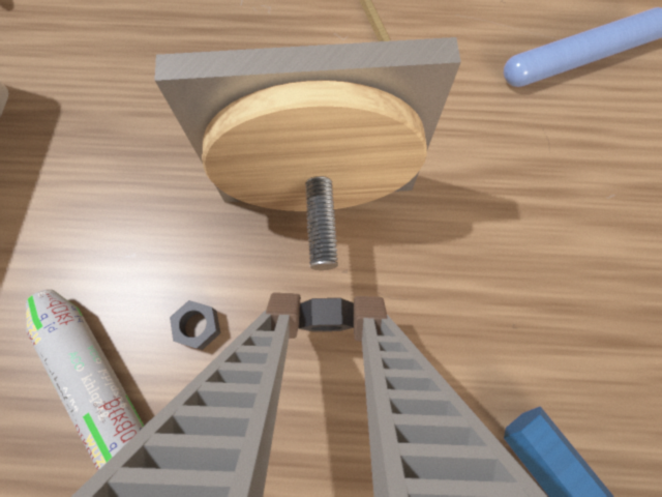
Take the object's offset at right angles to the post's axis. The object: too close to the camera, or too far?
Too far
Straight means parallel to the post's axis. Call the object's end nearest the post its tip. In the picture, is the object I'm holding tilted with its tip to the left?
No
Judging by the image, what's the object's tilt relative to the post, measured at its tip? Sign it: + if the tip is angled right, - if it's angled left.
2.5°
